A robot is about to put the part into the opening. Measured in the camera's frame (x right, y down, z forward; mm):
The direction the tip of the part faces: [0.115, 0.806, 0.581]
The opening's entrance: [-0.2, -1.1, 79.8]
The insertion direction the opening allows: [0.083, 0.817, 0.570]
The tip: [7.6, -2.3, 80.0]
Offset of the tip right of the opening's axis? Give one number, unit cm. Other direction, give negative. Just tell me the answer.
+0.78

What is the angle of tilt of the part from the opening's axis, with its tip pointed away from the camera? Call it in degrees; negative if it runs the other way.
+0.9

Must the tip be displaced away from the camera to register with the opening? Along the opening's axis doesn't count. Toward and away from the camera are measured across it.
no

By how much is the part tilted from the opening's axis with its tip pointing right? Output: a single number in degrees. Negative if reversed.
+1.8
